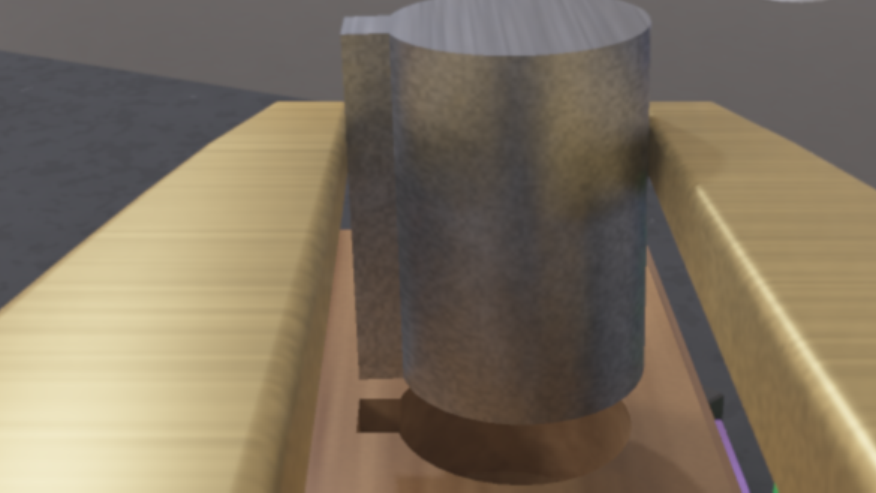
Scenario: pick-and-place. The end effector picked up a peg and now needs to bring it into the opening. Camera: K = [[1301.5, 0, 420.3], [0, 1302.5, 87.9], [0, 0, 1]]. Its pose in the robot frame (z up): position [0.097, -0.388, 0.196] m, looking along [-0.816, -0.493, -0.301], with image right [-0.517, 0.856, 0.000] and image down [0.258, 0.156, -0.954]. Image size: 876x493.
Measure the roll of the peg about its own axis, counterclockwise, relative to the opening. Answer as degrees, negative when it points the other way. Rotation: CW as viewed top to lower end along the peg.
0
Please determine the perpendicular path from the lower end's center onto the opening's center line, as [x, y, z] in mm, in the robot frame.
[-3.5, -2.5, 0.0]
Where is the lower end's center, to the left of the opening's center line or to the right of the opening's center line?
Right
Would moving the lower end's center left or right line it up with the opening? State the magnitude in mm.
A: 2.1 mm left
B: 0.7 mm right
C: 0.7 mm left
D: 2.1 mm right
C
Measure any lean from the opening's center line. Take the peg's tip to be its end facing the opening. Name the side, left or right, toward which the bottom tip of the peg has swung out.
right
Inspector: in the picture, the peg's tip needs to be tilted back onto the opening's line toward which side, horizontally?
Left
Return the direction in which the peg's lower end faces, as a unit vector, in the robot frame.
[-0.01, 0.03, -1.00]
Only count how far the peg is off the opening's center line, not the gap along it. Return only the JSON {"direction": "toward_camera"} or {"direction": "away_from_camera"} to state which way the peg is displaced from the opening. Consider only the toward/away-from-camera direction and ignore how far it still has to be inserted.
{"direction": "toward_camera"}
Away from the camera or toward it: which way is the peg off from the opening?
toward
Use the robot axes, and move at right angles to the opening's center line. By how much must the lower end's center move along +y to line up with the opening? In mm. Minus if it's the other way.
-2.5
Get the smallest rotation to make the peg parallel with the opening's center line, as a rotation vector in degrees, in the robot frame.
[-2, -1, 0]
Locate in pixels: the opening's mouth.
(512, 415)
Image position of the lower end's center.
(521, 358)
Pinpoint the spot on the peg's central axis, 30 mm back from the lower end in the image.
(517, 70)
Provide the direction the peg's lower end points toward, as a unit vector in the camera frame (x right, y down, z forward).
[0.03, 0.96, 0.29]
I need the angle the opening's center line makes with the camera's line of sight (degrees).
58 degrees
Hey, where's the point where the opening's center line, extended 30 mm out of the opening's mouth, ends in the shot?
(518, 147)
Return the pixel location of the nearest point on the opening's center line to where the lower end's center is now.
(514, 338)
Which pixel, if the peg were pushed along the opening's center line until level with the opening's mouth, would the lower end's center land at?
(518, 438)
